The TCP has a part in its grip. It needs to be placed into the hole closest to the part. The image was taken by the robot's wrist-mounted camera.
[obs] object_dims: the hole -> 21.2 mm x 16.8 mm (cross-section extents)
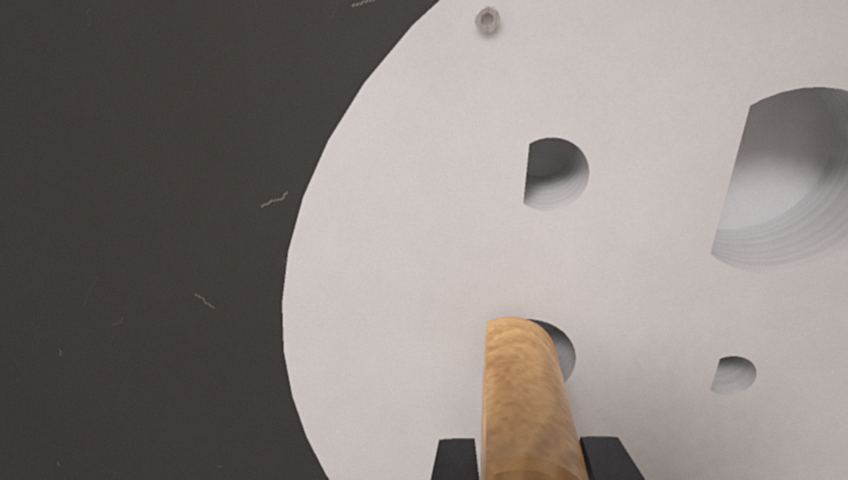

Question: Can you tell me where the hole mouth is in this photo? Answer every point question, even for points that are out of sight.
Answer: [527, 358]
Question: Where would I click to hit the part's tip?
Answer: [509, 355]
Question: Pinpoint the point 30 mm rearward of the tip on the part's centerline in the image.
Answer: [517, 443]
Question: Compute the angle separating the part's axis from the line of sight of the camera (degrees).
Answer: 29 degrees
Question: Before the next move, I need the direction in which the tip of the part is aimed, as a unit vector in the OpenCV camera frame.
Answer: [0.12, -0.28, 0.95]
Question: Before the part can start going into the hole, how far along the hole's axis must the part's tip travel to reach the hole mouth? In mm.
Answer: 1.4 mm
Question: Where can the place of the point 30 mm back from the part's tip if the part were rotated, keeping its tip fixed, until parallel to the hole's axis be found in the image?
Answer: [515, 463]
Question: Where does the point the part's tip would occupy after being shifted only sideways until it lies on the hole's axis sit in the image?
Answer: [527, 362]
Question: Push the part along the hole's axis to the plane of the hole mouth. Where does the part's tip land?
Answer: [509, 351]
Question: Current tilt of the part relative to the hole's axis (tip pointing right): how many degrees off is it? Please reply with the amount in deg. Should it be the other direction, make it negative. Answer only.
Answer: -1
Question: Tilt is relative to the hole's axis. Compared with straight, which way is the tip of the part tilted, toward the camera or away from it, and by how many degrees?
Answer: Away from the camera, 8°
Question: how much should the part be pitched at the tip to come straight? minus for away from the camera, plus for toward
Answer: +8°
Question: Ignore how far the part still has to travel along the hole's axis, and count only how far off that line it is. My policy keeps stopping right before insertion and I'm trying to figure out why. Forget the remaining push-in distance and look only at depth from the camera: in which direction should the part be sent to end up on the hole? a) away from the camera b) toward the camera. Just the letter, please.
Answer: a
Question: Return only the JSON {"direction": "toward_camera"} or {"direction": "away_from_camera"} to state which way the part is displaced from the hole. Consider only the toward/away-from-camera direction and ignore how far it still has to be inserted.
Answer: {"direction": "toward_camera"}
